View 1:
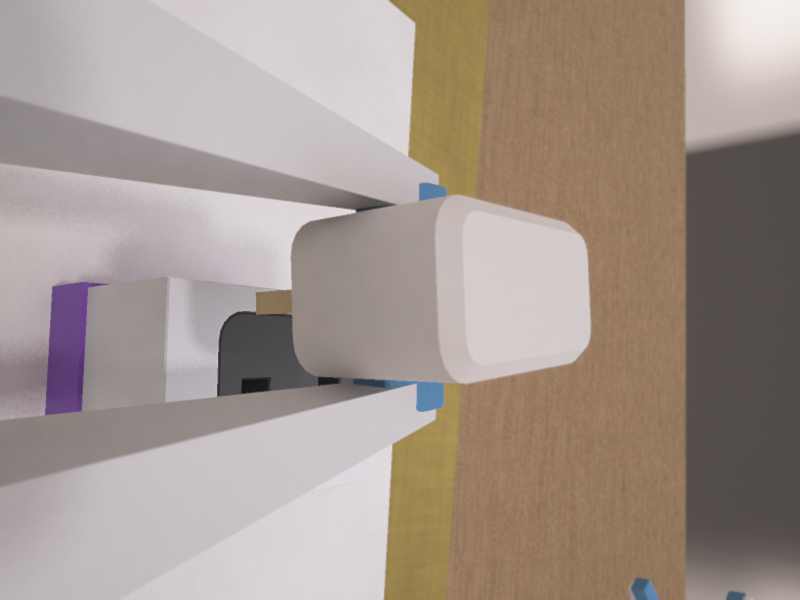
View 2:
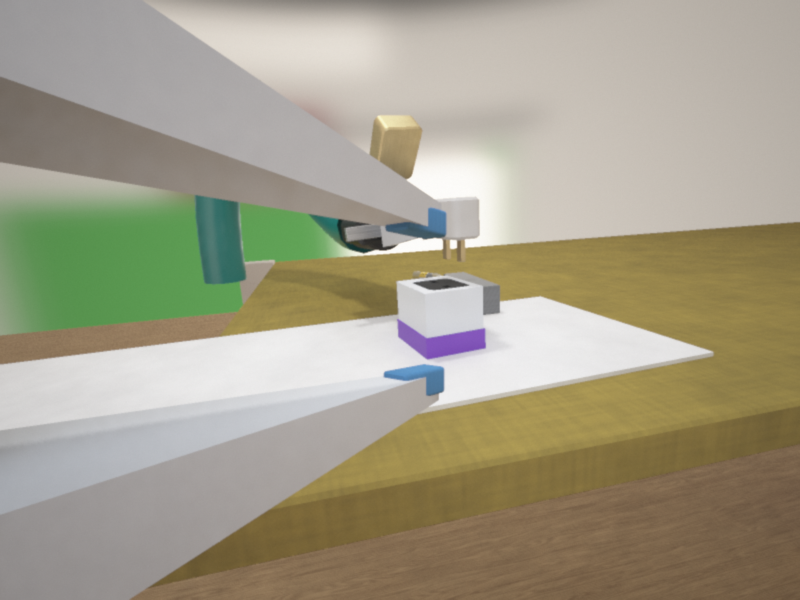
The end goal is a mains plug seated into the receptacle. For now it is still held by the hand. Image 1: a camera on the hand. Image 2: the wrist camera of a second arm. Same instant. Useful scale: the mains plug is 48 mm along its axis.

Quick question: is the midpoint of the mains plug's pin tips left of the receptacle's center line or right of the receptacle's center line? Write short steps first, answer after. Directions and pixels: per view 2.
Leading end at (453, 260), receptacle at (440, 283)
Gap along the axis ≈ 15.5 mm
Pushed straight in, it lands at (454, 279)
Its miss has a component of 14.5 px right
Scale that way ≈ 1.27 px/mm
Offset = 14.5 / 1.27 = 11.4 mm
Final answer: right

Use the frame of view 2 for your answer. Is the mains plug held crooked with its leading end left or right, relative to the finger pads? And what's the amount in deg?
left, 3°

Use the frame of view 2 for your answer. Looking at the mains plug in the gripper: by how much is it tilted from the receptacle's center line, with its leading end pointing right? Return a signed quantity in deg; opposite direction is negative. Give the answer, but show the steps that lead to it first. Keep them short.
Leading end at (453, 260)
30 mm back along its center line: (452, 222)
If it were straight, that would be at (452, 222)
The difference has a component of 0.2 px left
At about 1.29 px/mm, that's 0.2 / 1.29 = 0.2 mm
Its back end leans asin(0.2 / 30) = 0° that way
Final answer: 0

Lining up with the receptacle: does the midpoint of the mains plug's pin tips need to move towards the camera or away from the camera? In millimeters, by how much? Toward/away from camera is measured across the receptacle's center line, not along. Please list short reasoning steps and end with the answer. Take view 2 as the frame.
View 2: leading end at (453, 260), receptacle at (440, 283)
View 1: leading end at (311, 303), receptacle at (295, 388)
Let g be the gap along the axis, d the offset away from view 2's camera, and s the offset to the right in view 2
s ≈ 11.4 mm
In view 2 it looks 18.4 mm out along the axis: 0.98 g + 0.18 d = 18.4
In view 1 it looks 1.8 mm out along the axis: 0.67 g - 0.69 d + 0.27 s = 1.8
Solving: g = 15.6 mm, d = 17.0 mm
Final answer: towards, 17.0 mm

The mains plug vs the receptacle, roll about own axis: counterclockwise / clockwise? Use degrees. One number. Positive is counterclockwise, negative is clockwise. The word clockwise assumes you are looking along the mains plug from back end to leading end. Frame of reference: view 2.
4
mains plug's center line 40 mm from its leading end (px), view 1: (487, 292)
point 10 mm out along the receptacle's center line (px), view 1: (326, 390)
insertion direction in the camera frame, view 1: [-0.78, 0.05, 0.62]
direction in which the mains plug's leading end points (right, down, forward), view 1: [-0.78, 0.05, 0.62]
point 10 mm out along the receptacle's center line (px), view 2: (439, 271)
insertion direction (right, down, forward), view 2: [0.05, 0.97, 0.23]
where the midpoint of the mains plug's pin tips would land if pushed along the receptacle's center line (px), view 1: (260, 306)
